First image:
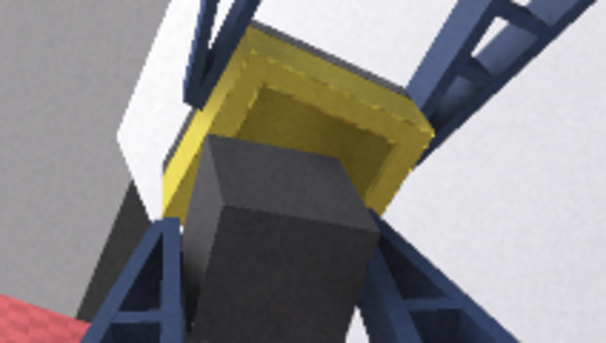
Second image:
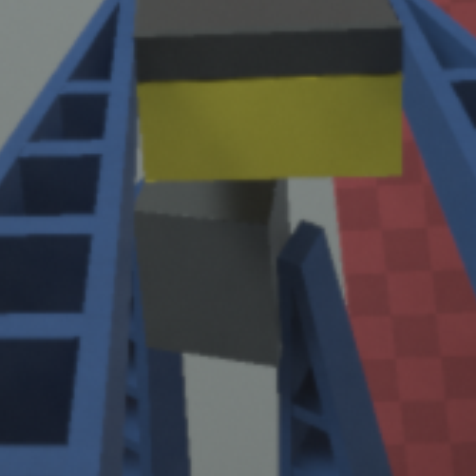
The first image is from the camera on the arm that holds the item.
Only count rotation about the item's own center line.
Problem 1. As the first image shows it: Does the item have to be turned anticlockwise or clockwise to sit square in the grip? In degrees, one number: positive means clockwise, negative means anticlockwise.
-16
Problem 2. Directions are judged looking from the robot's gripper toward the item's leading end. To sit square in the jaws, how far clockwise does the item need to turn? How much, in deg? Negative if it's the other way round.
-16
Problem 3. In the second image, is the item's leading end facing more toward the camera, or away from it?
Toward
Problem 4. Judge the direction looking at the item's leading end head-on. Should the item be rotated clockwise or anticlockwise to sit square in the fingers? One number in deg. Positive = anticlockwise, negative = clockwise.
-16
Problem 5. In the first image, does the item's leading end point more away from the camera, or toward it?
Away
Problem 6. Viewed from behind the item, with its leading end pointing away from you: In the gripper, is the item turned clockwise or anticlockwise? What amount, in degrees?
Clockwise, 16°
